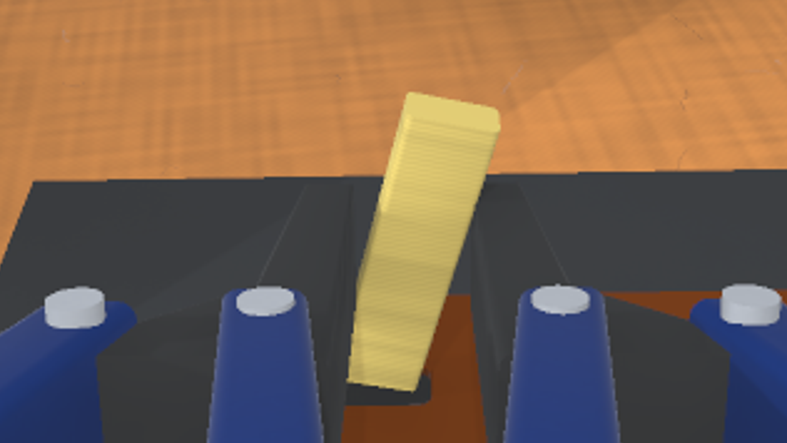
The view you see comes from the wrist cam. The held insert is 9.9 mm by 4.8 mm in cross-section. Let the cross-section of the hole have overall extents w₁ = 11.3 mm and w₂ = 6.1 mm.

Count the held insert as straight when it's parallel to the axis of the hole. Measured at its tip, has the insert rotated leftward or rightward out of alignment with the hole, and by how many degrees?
Leftward, 14°
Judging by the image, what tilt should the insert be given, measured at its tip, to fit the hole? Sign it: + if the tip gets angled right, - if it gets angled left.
14°
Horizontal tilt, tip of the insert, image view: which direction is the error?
Left
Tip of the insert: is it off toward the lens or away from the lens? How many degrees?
Toward the lens, 2°
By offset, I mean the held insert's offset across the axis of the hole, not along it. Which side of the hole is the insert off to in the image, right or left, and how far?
Left, 1 mm
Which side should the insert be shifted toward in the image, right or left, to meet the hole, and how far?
Right, 1 mm
